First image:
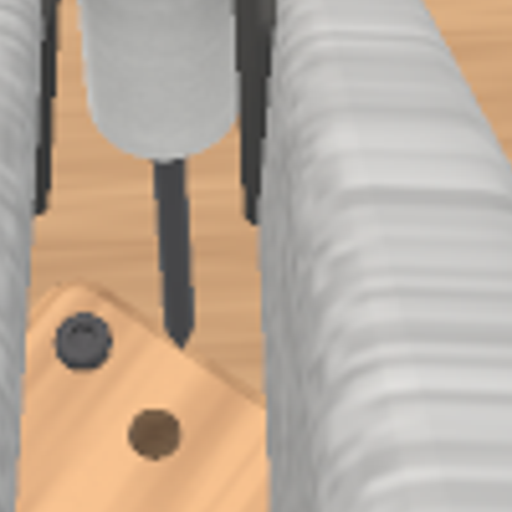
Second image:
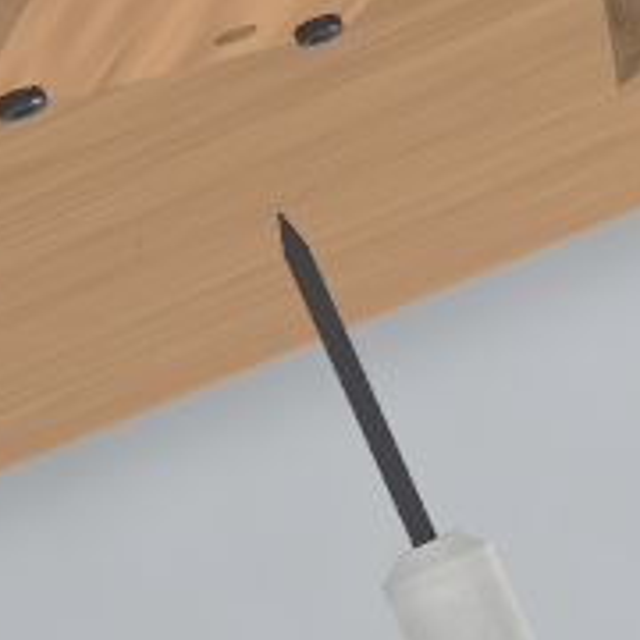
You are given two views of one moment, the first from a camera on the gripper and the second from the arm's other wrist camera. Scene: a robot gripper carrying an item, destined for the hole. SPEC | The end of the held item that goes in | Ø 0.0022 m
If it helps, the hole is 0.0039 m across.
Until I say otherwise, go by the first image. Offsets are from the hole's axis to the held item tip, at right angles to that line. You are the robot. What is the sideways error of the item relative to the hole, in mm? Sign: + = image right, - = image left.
+2 mm

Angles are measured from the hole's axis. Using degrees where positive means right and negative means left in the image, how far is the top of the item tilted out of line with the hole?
-3°

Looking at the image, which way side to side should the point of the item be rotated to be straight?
Left

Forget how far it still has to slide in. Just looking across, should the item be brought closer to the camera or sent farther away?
farther away

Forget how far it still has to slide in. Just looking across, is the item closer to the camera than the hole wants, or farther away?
closer
